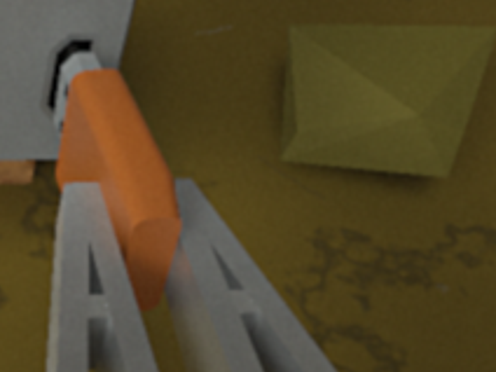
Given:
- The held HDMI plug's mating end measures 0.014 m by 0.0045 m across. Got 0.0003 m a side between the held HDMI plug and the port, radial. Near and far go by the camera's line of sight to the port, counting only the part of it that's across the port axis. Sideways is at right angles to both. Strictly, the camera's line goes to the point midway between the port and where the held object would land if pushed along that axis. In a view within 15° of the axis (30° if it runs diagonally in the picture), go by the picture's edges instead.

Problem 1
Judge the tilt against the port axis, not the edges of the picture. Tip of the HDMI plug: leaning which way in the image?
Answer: Left

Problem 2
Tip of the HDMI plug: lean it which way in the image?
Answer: Right

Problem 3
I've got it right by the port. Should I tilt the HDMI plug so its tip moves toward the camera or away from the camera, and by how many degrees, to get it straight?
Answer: Tip toward the camera, 3.6°

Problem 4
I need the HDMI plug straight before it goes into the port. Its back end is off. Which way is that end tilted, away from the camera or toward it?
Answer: Toward the camera.

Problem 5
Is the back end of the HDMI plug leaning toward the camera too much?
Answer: Yes
